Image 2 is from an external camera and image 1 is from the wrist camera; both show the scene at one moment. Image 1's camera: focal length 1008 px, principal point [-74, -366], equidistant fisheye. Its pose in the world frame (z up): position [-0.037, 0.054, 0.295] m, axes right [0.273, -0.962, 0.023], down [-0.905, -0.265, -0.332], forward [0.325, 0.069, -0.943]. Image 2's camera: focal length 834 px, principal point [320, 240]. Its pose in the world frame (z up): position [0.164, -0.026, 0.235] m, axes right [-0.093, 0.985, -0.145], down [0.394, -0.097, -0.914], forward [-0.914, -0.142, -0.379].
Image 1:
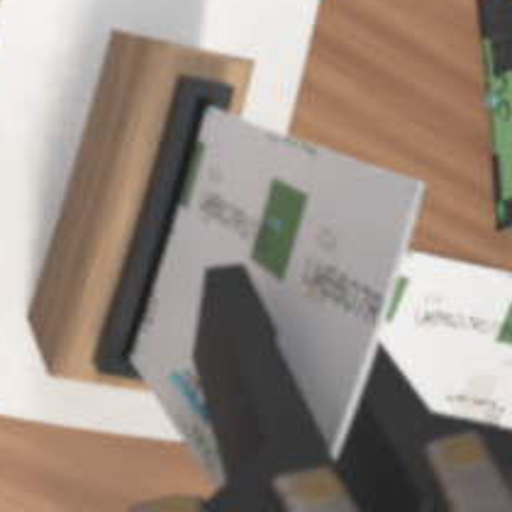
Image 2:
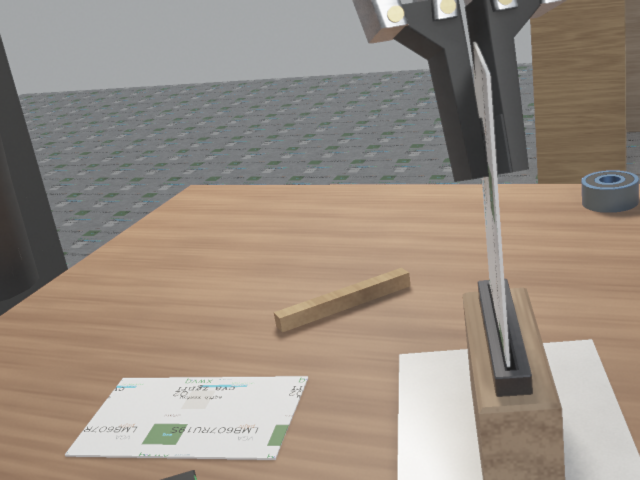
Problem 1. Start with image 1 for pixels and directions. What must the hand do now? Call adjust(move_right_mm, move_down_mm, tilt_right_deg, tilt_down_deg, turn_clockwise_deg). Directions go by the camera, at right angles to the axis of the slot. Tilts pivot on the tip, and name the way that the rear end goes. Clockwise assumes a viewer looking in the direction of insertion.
adjust(-0.7, -0.4, 0, 0, 0)
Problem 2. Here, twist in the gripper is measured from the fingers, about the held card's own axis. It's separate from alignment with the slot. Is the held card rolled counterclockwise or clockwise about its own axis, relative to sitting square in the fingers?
clockwise
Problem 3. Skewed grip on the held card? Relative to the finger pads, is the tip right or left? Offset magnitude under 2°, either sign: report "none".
none
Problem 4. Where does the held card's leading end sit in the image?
[172, 236]
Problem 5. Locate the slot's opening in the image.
[168, 234]
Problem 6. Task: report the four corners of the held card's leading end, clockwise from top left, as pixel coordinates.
[205, 113], [209, 113], [136, 353], [132, 352]
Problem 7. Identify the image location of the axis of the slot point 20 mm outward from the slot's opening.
[197, 260]
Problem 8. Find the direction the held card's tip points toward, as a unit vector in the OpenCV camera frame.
[-0.02, 0.33, 0.94]
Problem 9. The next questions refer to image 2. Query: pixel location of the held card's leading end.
[499, 322]
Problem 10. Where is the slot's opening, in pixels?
[501, 322]
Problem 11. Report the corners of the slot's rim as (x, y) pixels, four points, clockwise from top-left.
[489, 284], [497, 283], [516, 368], [507, 369]
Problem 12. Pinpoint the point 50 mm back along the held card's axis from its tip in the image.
[488, 174]
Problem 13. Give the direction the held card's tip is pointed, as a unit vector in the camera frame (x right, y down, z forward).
[0.14, 0.91, 0.38]
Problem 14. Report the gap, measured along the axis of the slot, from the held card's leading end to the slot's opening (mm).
0.2 mm
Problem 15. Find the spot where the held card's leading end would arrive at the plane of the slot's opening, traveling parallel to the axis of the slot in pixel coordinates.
[499, 322]
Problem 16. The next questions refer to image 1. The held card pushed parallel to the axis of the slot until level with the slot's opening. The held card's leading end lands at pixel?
[172, 236]
